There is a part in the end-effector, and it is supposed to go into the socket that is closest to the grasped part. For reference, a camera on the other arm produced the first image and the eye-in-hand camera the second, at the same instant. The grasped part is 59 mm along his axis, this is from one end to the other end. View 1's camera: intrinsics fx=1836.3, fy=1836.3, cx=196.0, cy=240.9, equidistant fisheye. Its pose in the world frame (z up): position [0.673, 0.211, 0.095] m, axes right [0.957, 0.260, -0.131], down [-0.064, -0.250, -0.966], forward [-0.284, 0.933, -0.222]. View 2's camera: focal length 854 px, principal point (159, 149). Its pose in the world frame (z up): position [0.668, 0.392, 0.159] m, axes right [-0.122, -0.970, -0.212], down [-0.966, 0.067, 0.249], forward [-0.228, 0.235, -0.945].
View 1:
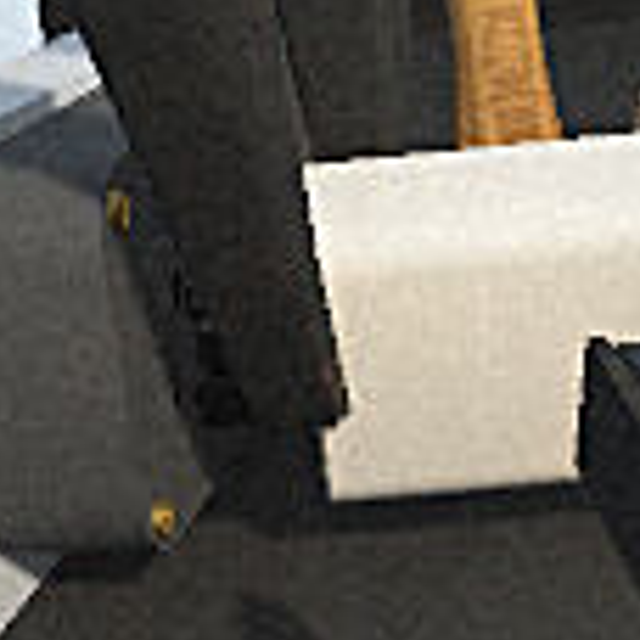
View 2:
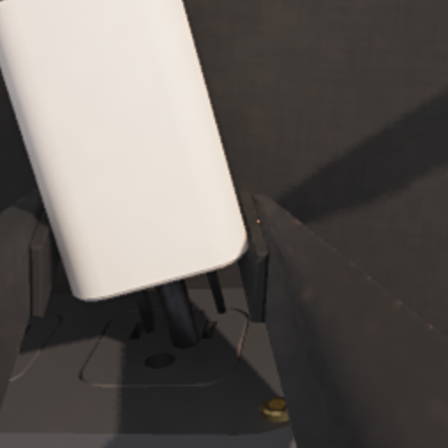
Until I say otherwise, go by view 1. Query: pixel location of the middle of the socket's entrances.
(183, 336)
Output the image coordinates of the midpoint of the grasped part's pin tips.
(195, 345)
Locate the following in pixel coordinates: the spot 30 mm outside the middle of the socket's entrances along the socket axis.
(414, 323)
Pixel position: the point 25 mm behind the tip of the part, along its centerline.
(392, 327)
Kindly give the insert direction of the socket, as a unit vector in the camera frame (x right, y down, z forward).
[-0.96, 0.06, 0.28]
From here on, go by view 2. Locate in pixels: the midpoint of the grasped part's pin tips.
(186, 328)
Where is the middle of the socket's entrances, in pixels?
(167, 343)
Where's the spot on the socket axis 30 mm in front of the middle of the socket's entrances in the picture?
(144, 172)
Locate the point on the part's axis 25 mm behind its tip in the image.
(145, 188)
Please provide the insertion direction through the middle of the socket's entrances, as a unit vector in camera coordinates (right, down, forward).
[0.12, 0.97, 0.23]
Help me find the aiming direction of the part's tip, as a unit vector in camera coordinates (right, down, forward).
[0.27, 0.94, 0.18]
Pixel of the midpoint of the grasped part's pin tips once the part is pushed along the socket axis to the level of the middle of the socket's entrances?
(188, 342)
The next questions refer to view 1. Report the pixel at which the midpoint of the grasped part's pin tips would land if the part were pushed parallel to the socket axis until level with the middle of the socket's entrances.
(176, 346)
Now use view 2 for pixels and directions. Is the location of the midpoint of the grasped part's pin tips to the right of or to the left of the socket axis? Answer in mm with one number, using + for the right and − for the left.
3.5
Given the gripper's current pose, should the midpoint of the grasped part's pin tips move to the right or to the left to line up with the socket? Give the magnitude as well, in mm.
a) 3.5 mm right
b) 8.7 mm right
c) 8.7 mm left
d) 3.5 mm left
d
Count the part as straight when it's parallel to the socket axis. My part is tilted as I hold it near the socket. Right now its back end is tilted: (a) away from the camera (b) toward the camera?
a
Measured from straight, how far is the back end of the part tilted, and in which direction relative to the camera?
3°, away from the camera
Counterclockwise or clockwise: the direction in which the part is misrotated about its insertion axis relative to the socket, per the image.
counterclockwise
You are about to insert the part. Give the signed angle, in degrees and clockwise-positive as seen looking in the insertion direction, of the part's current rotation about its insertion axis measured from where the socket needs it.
-12°
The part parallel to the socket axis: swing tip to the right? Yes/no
No
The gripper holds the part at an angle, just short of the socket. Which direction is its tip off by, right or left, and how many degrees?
Right, 9 degrees
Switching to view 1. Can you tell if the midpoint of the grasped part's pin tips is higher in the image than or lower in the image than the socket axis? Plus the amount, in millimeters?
1.3 mm lower
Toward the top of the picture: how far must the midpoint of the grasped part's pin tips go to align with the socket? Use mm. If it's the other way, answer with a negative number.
1.3
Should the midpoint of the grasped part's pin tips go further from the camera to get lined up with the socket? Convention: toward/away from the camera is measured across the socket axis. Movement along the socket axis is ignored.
Yes
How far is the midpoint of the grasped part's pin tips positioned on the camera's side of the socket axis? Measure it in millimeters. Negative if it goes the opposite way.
3.4
